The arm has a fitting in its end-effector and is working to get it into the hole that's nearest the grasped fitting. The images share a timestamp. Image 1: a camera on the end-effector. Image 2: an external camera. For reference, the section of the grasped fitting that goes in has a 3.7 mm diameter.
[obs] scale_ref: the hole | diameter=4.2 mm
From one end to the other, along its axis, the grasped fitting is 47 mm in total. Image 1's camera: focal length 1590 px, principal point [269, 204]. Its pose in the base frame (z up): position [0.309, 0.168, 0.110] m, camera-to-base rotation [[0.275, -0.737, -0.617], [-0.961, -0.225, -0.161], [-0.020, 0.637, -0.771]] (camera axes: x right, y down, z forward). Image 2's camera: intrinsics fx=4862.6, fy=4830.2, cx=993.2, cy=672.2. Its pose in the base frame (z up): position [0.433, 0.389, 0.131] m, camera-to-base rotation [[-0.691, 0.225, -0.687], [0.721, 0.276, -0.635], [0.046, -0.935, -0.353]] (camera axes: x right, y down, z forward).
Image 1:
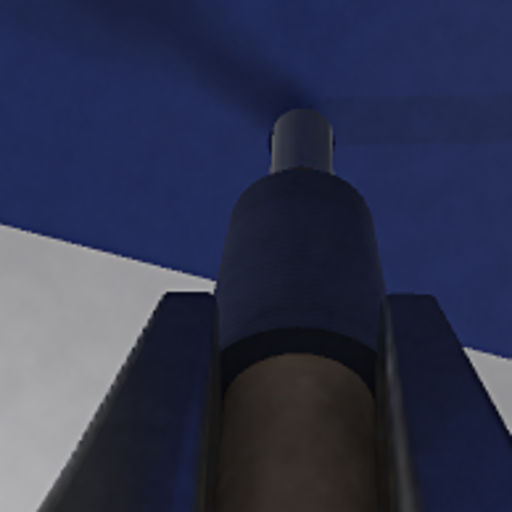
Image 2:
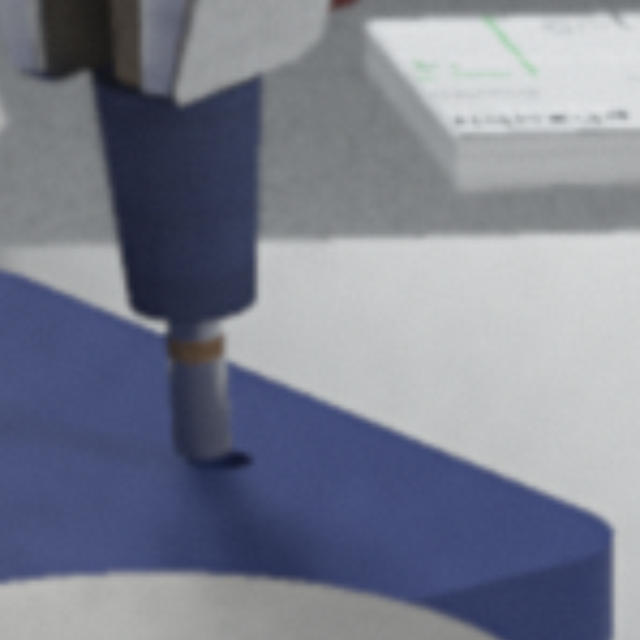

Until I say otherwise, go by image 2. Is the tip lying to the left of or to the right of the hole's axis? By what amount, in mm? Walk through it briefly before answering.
Tip at [202, 448], hole at [220, 459]
Gap along the axis ≈ 1.2 mm
Pushed straight in, it lands at [203, 466]
Its miss has a component of 17.1 px left
Scale that way ≈ 15.85 px/mm
Offset = 17.1 / 15.85 = 1.1 mm
=> left, 1.1 mm
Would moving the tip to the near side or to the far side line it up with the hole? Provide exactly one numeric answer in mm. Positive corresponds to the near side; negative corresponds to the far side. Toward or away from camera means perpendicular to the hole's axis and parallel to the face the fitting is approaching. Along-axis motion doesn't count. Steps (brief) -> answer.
Image 2: tip at [202, 448], hole at [220, 459]
Image 1: tip at [302, 133], hole at [301, 143]
Let g be the gap along the axis, d the offset away from image 2's camera, and s the offset to the right in image 2
s ≈ -1.1 mm
In image 2 it looks 0.7 mm out along the axis: 0.95 g + 0.31 d = 0.7
In image 1 it looks 0.1 mm across the axis (right is positive): 0.59 d - 0.81 s = 0.1
Solving: g = 1.2 mm, d = -1.3 mm
=> -1.3
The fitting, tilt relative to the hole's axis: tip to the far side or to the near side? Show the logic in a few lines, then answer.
If it were straight, the fitting would be seen about 72° from end-on
It's seen about 67° from end-on
Its rear end leans 72 - 67 = 5° to the near side, so its tip points to the far side
=> far side
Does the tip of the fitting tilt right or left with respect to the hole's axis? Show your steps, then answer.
Tip at [202, 448]
20 mm back along its center line: [182, 152]
If it were straight, that would be at [199, 145]
The difference has a component of 16.9 px left
At about 16.34 px/mm, that's 16.9 / 16.34 = 1.0 mm
Its rear end leans asin(1.0 / 20) = 3° that way, so its tip points right
=> right
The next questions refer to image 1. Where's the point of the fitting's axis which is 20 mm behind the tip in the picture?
[299, 340]
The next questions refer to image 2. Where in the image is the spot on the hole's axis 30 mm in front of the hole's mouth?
[215, 2]
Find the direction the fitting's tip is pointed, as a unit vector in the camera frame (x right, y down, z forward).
[-0.01, 0.90, 0.43]
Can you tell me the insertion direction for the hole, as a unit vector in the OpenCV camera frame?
[-0.05, 0.93, 0.35]
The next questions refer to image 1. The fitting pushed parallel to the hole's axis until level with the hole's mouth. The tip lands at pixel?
[302, 121]
